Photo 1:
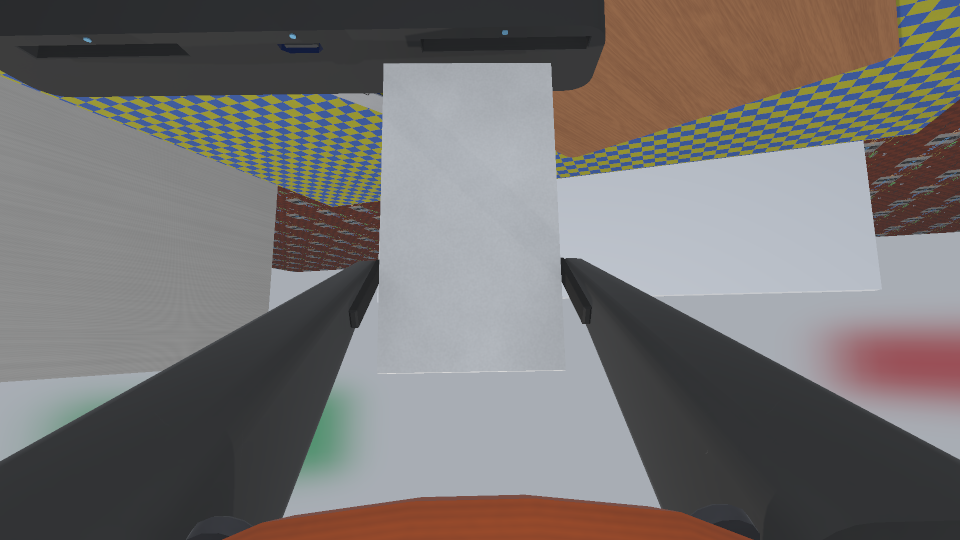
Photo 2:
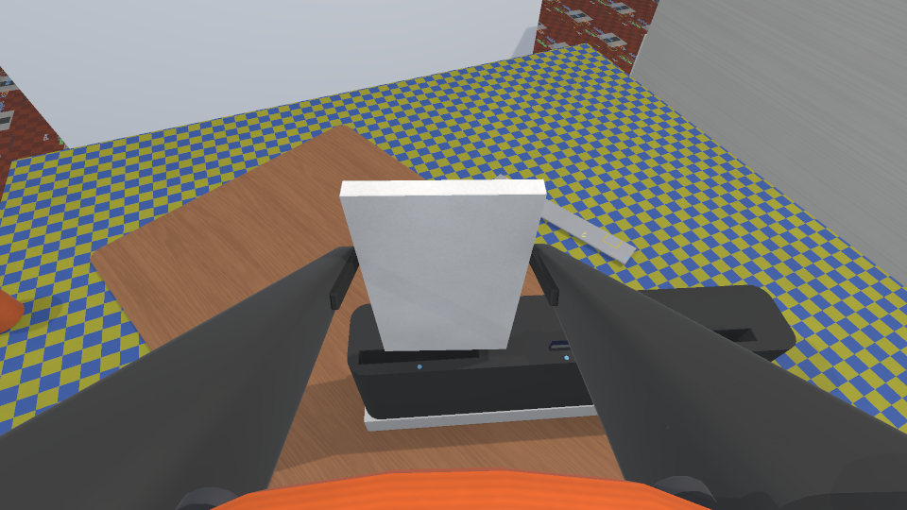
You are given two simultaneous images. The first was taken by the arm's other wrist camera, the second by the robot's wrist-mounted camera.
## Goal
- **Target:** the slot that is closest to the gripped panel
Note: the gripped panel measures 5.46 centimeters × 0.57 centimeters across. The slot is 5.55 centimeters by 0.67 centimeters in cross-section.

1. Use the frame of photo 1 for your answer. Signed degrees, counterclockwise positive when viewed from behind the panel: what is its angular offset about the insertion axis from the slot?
-3
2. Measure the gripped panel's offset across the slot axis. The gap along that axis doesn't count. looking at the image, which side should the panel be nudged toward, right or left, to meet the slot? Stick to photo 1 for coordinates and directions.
right
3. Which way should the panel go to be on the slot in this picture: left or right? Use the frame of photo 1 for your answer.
right
